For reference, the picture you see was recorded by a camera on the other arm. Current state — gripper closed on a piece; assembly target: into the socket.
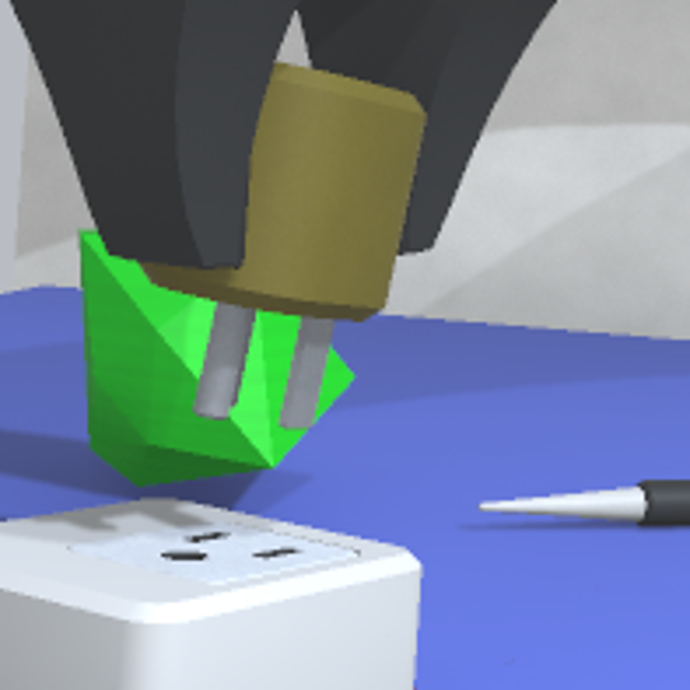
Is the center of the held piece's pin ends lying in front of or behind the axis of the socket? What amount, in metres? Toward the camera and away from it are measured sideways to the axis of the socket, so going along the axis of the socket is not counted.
Unclear from this view: somewhere between 0.0080 m in front and 0.0020 m behind. A closer look or another angle would help.

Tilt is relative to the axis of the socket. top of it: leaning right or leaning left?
right

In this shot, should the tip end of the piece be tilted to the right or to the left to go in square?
It should be tilted to the right.

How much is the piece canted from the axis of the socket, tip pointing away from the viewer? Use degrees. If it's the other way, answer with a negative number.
-2.1

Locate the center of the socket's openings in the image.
x=215, y=550

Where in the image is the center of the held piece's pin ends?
x=235, y=417

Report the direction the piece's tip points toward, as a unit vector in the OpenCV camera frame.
[-0.21, 0.98, -0.05]

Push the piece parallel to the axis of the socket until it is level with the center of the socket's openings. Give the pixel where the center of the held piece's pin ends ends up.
x=226, y=549
